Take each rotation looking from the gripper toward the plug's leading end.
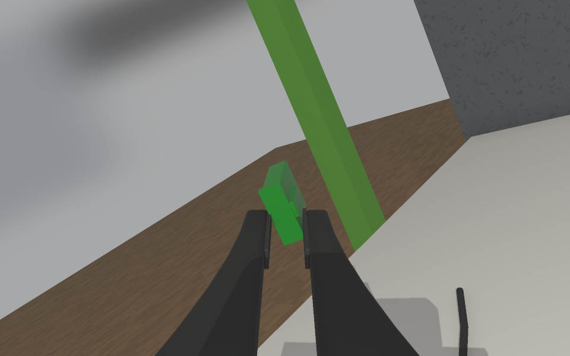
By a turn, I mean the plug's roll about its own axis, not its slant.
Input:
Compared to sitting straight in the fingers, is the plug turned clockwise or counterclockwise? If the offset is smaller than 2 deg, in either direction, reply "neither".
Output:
Counterclockwise
